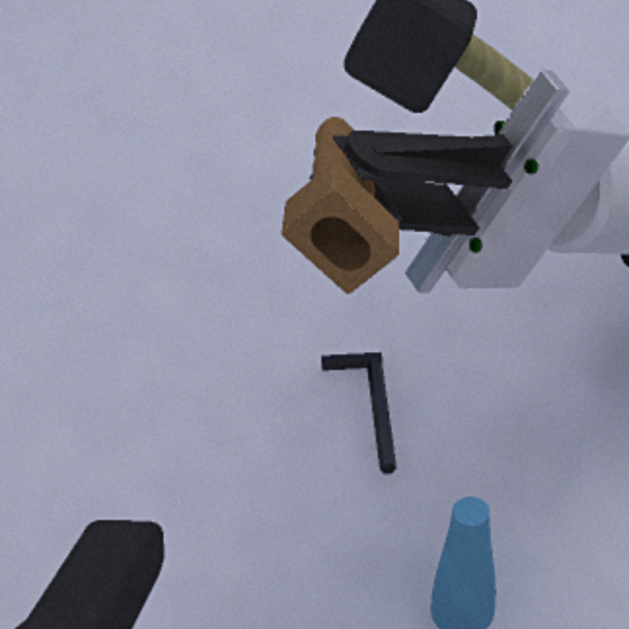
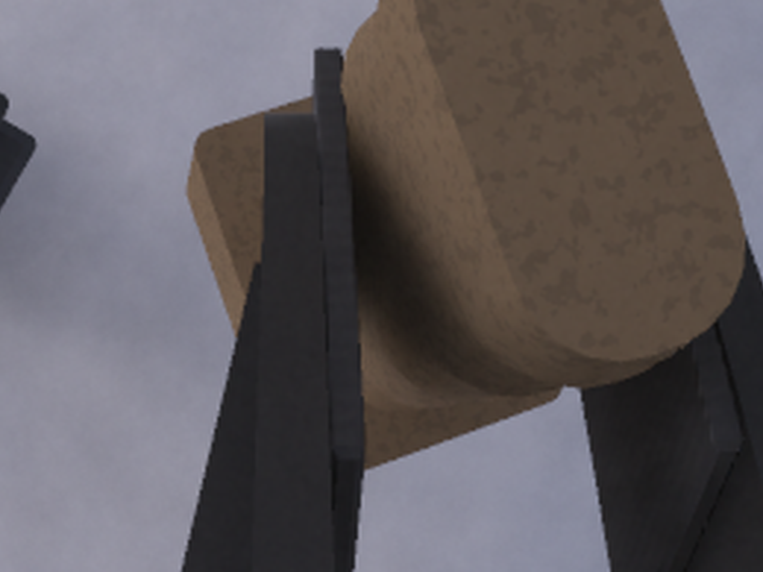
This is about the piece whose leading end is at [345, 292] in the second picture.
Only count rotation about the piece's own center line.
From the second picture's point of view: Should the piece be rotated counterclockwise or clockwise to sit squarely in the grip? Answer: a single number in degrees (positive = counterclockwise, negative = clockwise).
-19
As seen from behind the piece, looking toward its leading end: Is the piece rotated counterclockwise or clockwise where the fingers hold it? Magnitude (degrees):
Counterclockwise, 19 deg
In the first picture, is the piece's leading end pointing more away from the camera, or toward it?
Toward
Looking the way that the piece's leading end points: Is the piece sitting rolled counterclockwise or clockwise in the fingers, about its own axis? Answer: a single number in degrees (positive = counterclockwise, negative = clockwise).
19
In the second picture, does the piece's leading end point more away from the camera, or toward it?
Away
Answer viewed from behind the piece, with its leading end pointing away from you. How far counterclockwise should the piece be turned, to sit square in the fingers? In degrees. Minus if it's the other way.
-19
